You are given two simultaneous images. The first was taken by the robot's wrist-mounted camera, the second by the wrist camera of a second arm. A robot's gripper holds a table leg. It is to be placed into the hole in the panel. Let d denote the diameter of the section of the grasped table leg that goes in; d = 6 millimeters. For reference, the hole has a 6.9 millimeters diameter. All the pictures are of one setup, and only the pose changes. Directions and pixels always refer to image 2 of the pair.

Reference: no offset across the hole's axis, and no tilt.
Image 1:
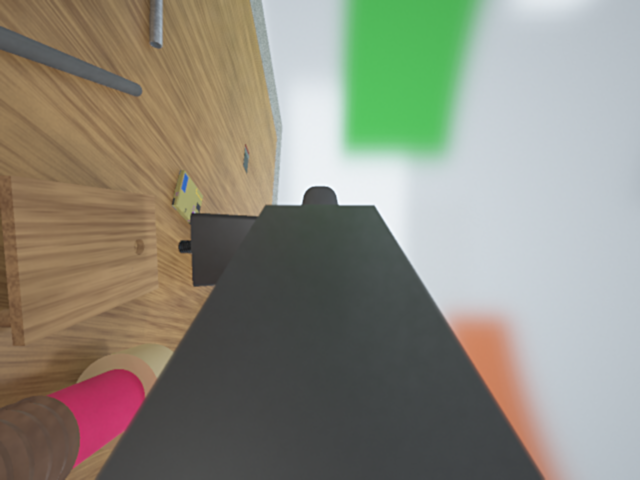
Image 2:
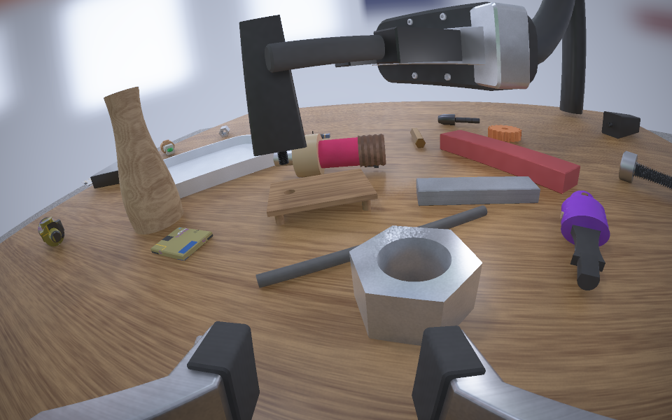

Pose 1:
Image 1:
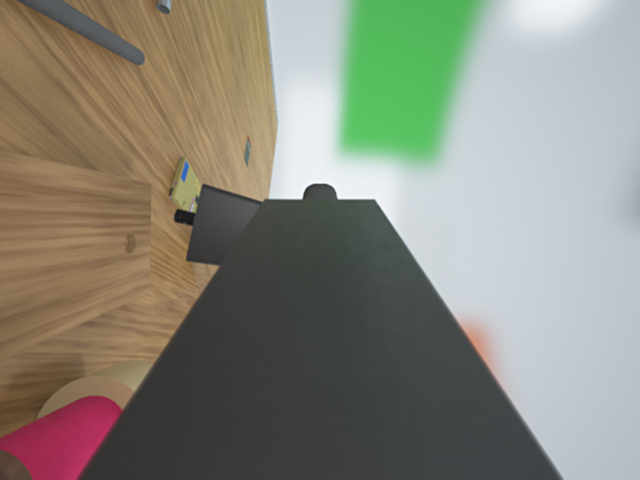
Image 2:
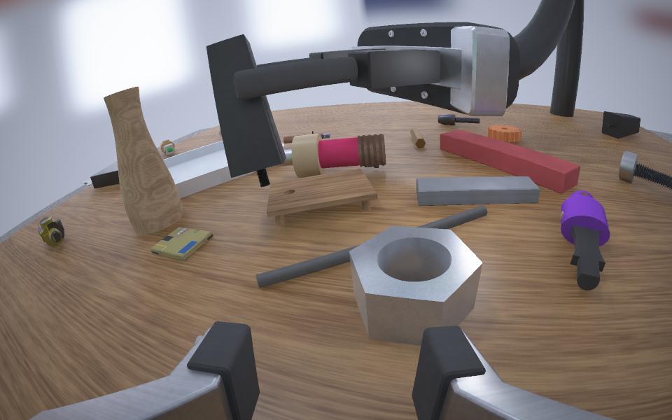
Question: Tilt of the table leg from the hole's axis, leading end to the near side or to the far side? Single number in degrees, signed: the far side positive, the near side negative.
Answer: -10
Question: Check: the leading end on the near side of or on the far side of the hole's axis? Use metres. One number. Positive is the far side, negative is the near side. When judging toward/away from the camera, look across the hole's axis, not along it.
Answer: -0.0095
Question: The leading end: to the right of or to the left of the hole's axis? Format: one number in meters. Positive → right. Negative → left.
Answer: -0.0128
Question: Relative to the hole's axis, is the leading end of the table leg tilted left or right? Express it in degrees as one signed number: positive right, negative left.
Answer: 4
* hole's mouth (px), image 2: (289, 191)
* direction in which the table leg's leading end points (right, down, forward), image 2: [0.23, 0.93, 0.30]
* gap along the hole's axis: 0.0105 m
